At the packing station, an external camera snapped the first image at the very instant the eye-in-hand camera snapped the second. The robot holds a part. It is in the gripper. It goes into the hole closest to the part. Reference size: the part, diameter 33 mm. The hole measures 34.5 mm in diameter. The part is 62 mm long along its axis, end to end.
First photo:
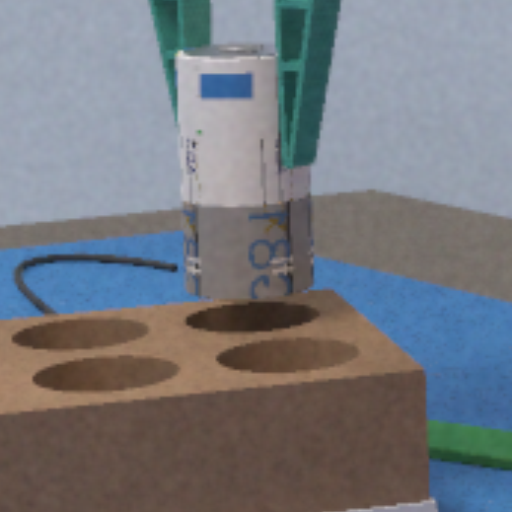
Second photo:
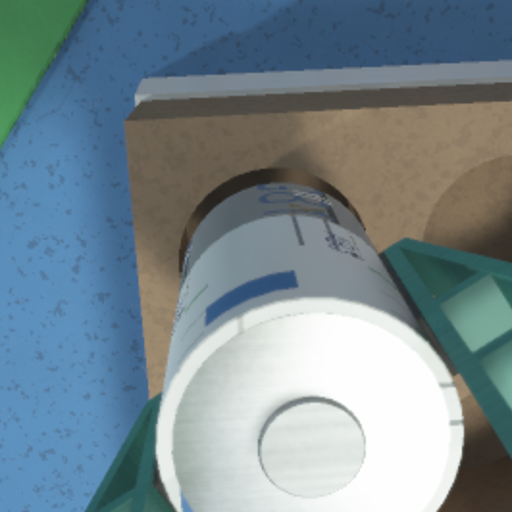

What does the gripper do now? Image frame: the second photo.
It's lined up and straight, so guide it straight in.

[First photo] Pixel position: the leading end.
[250, 286]

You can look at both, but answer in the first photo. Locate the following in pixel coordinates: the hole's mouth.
[252, 317]

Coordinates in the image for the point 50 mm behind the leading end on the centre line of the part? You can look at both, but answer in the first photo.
[242, 93]

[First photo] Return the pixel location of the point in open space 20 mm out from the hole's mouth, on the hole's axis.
[248, 240]

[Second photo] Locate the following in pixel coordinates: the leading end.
[279, 276]

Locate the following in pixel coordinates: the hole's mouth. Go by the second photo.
[275, 262]

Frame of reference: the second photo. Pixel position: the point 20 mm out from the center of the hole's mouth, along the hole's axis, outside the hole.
[281, 297]

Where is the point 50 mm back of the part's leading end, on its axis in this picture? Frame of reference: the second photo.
[303, 400]

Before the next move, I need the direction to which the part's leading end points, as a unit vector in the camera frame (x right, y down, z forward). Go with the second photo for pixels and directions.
[-0.06, -0.26, 0.96]

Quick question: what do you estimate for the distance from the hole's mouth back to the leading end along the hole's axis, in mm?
8 mm

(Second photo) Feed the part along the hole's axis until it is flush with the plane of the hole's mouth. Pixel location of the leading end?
[277, 263]

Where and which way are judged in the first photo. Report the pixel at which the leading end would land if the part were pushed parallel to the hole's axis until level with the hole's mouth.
[251, 317]
